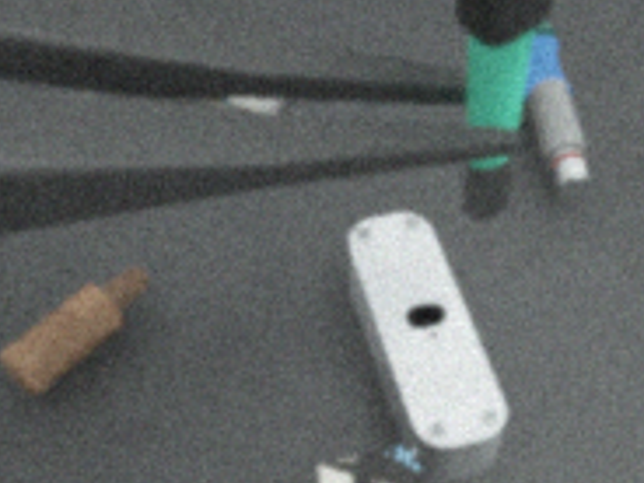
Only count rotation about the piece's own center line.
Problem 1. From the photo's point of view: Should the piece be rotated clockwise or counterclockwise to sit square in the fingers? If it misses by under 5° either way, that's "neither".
clockwise

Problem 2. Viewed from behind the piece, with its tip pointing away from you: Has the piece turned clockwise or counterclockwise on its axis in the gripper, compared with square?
counterclockwise

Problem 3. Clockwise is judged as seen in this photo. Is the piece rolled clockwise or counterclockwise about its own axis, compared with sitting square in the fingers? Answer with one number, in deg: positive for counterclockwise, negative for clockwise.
+24

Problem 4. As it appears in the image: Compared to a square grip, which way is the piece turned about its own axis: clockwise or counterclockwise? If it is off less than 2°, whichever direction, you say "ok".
counterclockwise
